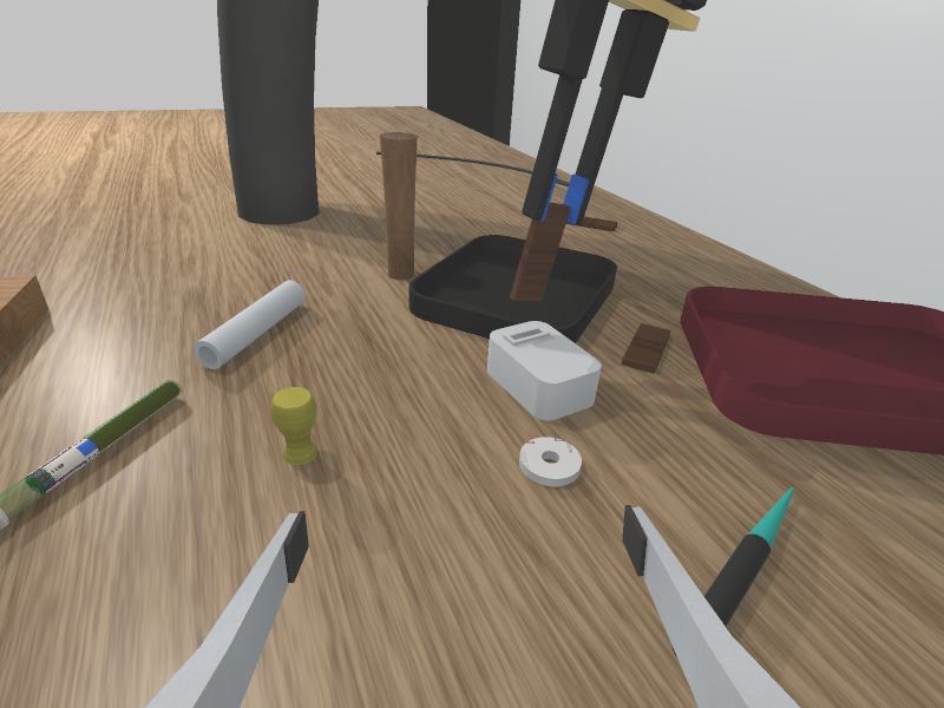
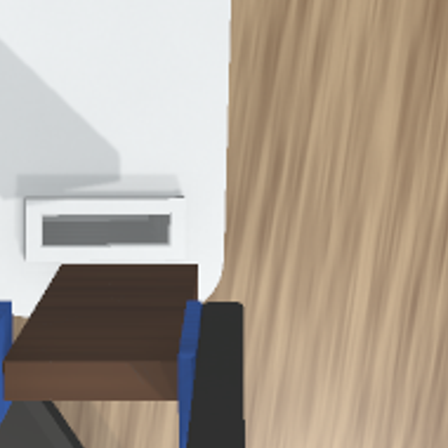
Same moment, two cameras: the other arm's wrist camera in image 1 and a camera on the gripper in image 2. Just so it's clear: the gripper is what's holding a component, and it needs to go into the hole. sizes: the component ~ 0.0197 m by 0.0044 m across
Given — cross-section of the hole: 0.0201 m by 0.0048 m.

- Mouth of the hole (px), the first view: (527, 333)
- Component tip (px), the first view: (525, 299)
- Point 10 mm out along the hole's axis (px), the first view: (528, 318)
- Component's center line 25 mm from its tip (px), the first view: (538, 255)
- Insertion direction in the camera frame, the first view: [-0.05, 0.85, 0.52]
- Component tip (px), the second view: (130, 278)
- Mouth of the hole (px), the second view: (106, 230)
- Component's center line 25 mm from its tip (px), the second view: (115, 320)
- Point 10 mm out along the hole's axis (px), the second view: (115, 242)
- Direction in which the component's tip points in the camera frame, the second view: [0.02, -0.15, 0.99]
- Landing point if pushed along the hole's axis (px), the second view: (111, 250)
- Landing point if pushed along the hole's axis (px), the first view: (522, 331)

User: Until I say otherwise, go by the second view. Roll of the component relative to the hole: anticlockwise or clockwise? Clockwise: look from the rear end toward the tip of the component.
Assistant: Anticlockwise

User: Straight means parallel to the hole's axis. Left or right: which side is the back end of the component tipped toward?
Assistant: Left

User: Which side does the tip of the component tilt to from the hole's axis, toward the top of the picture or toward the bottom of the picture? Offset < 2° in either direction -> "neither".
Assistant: neither

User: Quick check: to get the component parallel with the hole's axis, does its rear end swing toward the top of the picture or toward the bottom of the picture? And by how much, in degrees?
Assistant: 0°

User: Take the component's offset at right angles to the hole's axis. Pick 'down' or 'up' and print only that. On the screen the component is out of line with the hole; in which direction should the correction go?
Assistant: up

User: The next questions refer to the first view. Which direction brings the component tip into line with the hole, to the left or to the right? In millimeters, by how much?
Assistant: 3 mm right

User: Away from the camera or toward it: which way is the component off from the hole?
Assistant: away

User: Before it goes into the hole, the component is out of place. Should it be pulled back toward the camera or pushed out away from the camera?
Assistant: Pulled back

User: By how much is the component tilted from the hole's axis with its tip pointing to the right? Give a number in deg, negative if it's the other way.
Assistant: -10
